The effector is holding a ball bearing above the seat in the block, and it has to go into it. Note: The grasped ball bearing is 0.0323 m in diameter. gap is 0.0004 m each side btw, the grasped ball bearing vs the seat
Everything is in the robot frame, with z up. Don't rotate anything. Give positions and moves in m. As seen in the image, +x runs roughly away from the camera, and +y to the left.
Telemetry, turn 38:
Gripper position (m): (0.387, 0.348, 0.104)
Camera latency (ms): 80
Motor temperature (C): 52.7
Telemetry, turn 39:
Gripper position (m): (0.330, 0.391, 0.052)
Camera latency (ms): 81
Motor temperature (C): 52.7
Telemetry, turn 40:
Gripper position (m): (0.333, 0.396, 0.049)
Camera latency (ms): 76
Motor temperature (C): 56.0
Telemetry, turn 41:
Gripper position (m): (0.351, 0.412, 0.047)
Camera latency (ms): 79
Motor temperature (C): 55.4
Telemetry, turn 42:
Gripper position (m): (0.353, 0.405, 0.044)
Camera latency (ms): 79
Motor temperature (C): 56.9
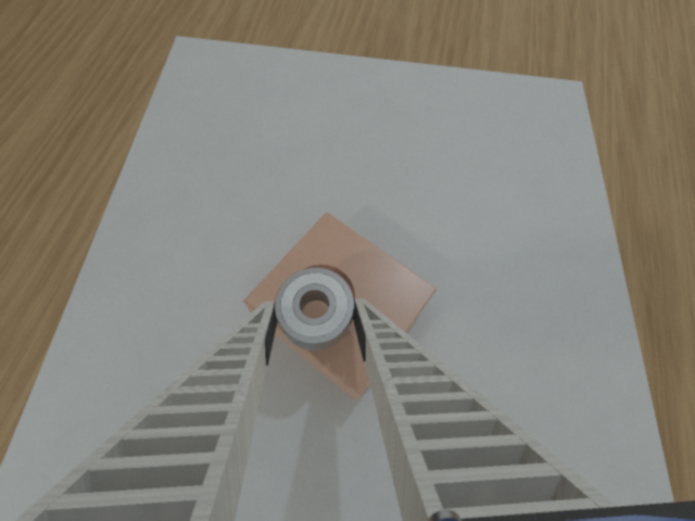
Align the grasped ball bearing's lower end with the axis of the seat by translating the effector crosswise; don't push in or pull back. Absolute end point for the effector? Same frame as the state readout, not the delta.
(0.365, 0.402, 0.044)

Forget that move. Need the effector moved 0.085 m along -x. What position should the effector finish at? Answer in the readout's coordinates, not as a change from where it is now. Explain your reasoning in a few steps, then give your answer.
Now at (0.353, 0.405, 0.044)
Move by (-0.085, 0.000, 0.000)
x: 0.353 - 0.085 = 0.268
y: 0.405 + 0.000 = 0.405
z: 0.044 + 0.000 = 0.044
Answer: (0.268, 0.405, 0.044)

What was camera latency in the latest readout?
79 ms
